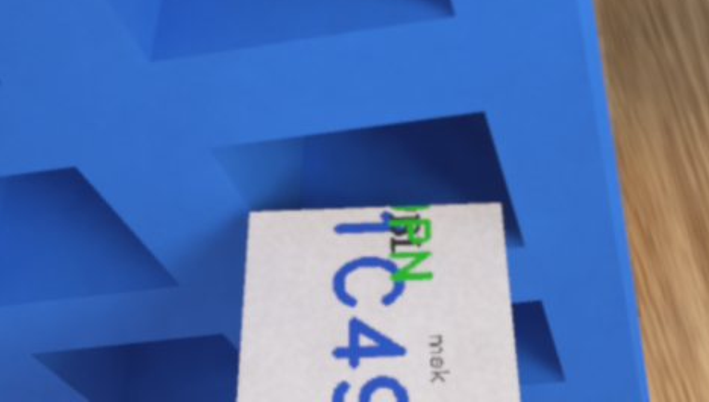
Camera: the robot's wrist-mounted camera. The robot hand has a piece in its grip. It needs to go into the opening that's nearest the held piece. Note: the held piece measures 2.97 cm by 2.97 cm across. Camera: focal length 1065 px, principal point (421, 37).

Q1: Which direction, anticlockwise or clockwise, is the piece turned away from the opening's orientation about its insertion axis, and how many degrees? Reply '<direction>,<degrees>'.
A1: clockwise,12
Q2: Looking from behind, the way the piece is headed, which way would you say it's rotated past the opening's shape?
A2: Clockwise.
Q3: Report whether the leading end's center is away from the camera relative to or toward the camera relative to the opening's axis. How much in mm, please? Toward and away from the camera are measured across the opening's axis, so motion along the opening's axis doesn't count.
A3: 14.8 mm away
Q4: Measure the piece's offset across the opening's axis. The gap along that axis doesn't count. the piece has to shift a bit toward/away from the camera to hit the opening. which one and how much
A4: toward, 14.8 mm
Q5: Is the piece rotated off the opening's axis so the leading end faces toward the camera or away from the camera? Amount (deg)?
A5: 1° toward
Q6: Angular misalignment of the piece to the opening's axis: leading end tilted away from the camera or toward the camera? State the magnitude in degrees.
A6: 1° toward
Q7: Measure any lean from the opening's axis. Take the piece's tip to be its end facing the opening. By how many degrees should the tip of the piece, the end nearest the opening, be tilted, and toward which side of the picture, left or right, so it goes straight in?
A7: 2° to the right
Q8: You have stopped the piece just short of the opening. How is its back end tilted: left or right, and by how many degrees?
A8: Right, 2°
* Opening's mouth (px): (378, 201)
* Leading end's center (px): (379, 264)
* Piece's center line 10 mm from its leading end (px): (381, 338)
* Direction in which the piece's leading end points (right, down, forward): [-0.04, -0.78, 0.62]
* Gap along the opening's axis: 0.7 mm
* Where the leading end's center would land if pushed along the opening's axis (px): (379, 259)
